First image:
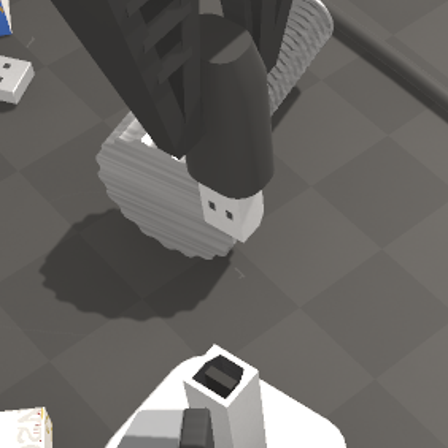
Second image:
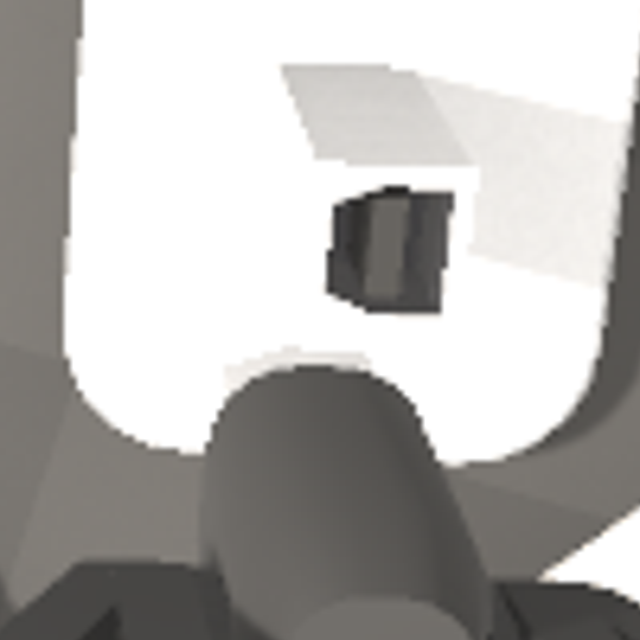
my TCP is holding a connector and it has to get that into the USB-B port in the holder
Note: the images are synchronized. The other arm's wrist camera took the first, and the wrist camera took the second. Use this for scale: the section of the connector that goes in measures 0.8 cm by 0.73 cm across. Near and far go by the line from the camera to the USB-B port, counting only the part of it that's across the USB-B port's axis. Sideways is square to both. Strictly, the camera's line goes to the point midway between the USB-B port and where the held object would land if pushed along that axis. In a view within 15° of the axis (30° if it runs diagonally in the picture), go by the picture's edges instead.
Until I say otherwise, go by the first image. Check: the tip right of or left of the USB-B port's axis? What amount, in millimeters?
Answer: Right, 6.9 mm
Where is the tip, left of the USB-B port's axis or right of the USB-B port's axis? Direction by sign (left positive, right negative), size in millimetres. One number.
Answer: -6.9
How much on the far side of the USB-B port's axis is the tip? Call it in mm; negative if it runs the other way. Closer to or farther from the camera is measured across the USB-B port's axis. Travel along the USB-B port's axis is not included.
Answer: 6.6
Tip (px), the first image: [237, 218]
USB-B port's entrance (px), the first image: [220, 375]
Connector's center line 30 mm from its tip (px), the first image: [219, 82]
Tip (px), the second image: [287, 419]
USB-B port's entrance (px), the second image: [387, 251]
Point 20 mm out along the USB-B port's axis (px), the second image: [428, 339]
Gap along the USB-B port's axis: 37.6 mm
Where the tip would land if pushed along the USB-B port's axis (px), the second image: [238, 238]
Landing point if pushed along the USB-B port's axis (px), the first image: [251, 342]
